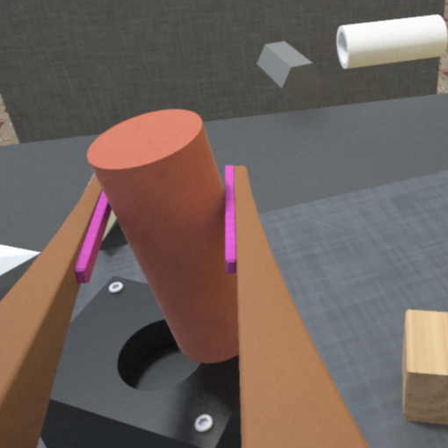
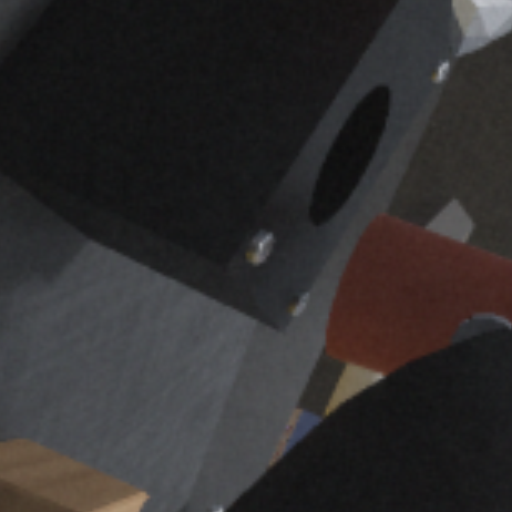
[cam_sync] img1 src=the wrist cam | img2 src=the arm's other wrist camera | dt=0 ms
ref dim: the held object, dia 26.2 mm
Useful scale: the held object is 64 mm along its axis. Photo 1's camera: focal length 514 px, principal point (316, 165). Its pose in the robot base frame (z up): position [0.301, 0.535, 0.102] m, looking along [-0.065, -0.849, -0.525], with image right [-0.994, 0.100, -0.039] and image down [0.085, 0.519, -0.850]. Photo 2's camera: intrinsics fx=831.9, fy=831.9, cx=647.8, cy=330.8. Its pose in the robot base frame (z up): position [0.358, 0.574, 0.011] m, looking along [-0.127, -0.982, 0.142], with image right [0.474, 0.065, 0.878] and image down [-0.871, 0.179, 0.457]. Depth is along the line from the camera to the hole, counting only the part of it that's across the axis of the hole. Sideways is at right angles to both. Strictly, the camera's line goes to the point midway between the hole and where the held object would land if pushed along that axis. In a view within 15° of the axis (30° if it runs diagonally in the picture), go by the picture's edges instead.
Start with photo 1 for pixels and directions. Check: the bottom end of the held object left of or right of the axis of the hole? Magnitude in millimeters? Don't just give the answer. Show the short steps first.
Tip at (221, 324), hole at (162, 352)
Gap along the axis ≈ 10.3 mm
Pushed straight in, it lands at (225, 347)
Its miss has a component of 62.7 px right
Scale that way ≈ 3.46 px/mm
Offset = 62.7 / 3.46 = 18.1 mm
So: Right, 18.1 mm

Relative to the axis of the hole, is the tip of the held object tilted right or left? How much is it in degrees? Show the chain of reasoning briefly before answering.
Tip at (221, 324)
50 mm back along its center line: (166, 187)
If it were straight, that would be at (193, 182)
The difference has a component of 27.1 px left
At about 4.26 px/mm, that's 27.1 / 4.26 = 6.4 mm
Its back end leans asin(6.4 / 50) = 7° that way, so its tip points right
So: Right, 7°
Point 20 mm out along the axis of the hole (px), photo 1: (148, 305)
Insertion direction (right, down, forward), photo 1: [0.04, 0.85, 0.52]
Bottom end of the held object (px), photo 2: (358, 285)
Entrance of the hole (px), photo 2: (351, 156)
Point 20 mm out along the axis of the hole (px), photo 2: (460, 212)
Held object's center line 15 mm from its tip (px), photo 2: (442, 314)
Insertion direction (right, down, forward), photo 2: [-0.88, -0.46, -0.14]
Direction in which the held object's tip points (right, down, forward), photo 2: [-0.93, -0.34, -0.12]
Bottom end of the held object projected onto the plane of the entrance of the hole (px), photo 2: (302, 256)
